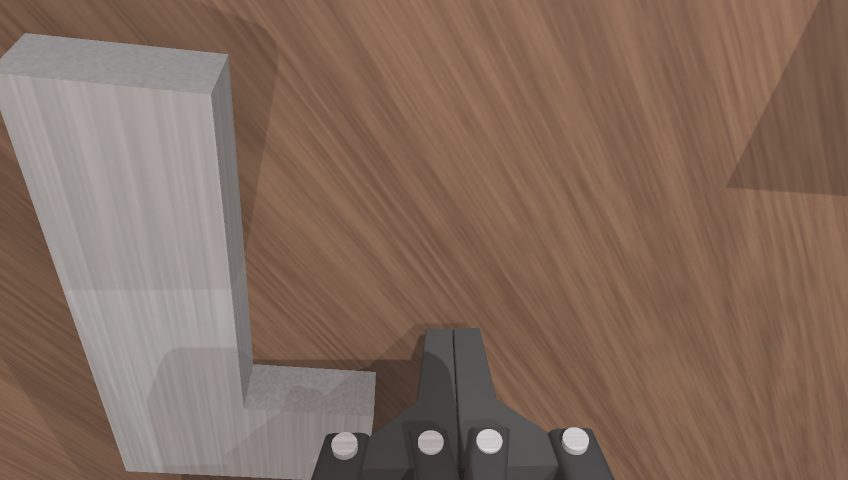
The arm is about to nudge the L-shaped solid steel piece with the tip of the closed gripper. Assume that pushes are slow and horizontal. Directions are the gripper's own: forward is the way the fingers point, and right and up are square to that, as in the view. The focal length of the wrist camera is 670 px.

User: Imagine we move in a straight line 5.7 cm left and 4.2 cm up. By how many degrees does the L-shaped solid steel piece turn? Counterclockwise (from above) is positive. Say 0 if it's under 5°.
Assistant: 24

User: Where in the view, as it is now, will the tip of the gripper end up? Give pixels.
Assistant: (125, 203)

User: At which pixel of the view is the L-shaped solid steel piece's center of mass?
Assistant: (201, 338)

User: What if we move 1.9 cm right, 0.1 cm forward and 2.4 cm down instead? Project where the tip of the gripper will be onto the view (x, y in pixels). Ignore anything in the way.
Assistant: (528, 405)
